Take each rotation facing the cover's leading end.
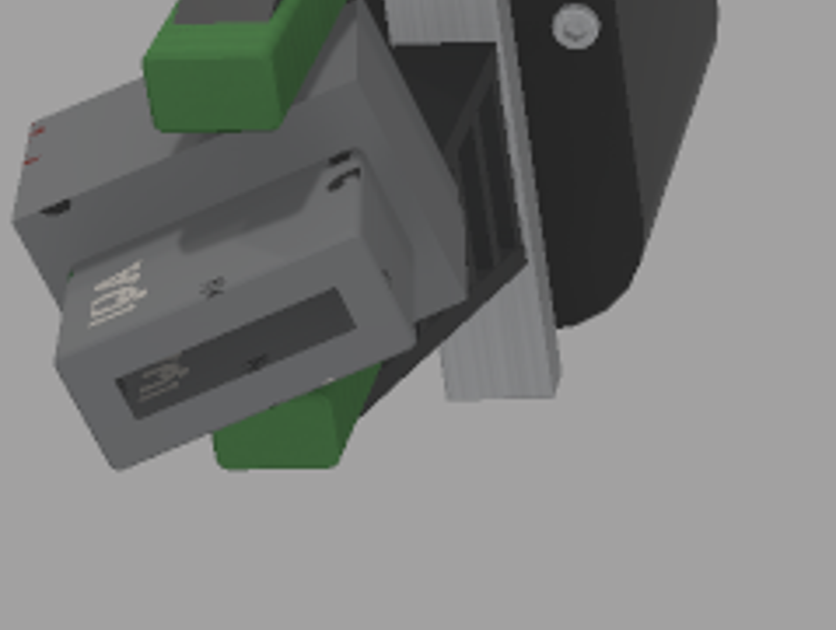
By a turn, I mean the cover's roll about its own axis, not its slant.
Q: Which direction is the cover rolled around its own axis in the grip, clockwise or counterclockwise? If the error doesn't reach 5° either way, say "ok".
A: counterclockwise
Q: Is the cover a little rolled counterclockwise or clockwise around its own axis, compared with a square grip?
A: counterclockwise
